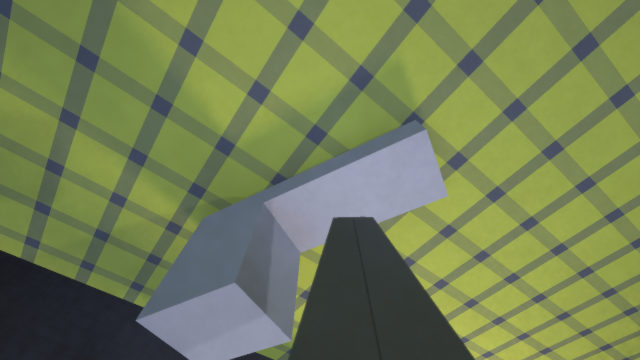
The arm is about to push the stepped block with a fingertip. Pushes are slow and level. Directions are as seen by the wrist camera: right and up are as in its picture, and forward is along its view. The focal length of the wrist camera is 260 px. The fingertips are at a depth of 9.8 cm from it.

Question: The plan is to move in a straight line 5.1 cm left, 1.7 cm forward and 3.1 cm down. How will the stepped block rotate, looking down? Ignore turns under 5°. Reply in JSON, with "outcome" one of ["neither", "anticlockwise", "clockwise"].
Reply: {"outcome": "anticlockwise"}

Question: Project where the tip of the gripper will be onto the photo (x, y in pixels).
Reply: (232, 289)

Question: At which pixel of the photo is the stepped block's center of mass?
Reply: (273, 244)

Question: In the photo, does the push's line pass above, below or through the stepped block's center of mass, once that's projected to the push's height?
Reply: Above it
